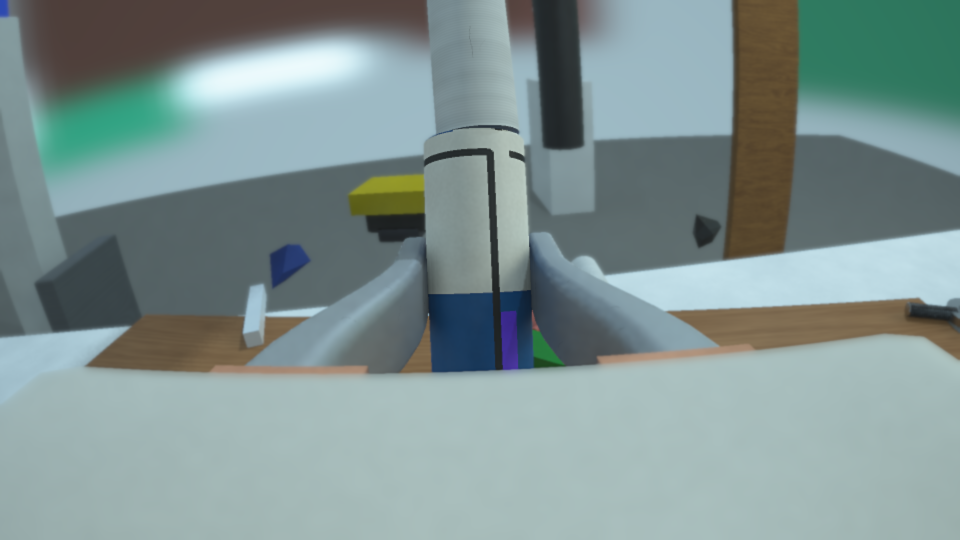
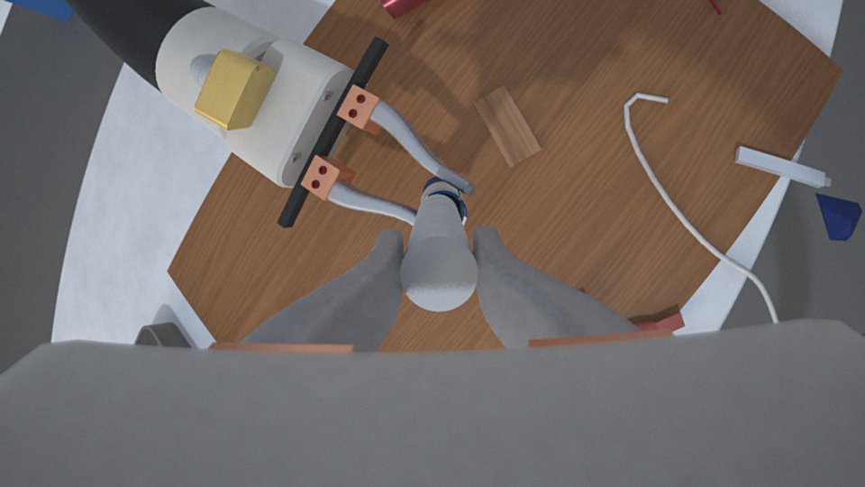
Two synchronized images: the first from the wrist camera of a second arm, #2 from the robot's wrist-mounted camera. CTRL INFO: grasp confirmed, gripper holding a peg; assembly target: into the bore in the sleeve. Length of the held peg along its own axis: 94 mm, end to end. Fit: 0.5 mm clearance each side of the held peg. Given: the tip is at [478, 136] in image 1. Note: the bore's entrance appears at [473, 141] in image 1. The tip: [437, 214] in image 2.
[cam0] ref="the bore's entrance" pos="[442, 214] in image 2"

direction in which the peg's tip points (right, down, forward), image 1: [0.09, 1.00, 0.01]
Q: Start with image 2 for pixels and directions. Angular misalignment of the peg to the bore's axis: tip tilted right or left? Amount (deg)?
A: 0 deg
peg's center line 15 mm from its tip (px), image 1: [471, 65]
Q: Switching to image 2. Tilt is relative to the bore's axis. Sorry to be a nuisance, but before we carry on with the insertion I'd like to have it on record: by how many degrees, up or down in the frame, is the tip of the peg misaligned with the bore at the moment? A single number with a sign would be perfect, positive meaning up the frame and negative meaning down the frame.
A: -3°
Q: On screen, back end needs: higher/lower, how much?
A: Lower, 3°
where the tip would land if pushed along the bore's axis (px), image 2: [437, 214]
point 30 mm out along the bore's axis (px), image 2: [444, 230]
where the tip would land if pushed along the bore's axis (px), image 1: [478, 139]
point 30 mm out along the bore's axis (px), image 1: [468, 10]
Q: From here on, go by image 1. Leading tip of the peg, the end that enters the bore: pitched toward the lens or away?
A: Away
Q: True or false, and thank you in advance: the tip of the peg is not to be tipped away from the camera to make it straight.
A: True
